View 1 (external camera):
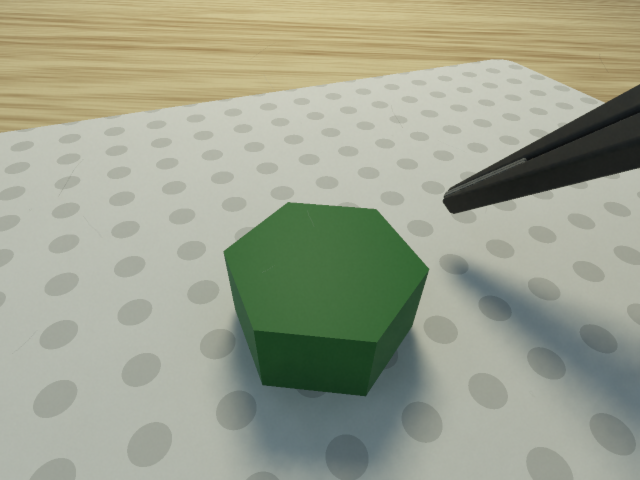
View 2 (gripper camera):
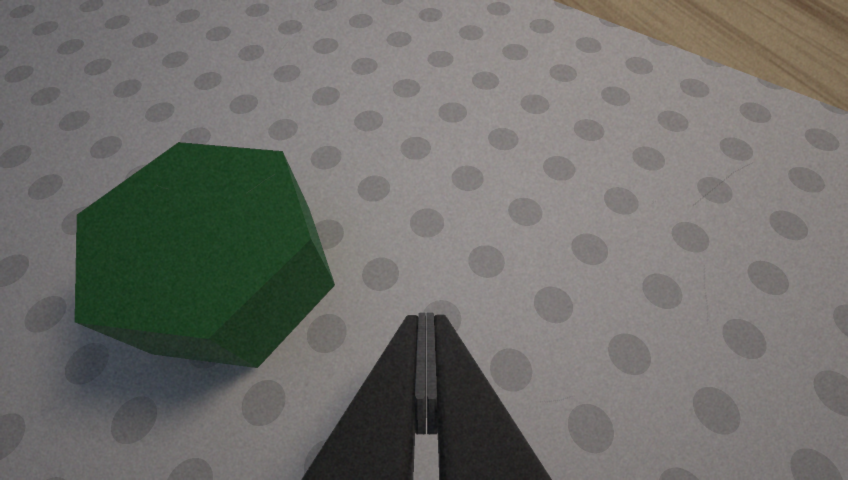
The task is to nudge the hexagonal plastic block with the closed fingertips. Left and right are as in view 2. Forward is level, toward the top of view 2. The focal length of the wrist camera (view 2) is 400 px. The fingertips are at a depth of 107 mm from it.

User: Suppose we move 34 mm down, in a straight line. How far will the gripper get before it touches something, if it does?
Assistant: About 21 mm

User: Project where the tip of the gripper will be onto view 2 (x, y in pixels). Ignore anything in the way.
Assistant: (427, 357)

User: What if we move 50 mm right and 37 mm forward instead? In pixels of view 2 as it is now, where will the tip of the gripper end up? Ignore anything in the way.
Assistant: (585, 209)

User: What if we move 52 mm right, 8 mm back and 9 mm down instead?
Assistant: (614, 362)

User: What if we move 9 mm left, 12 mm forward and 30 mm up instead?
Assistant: (385, 232)

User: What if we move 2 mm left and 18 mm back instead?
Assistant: (418, 399)

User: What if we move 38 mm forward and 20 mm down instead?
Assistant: (425, 240)
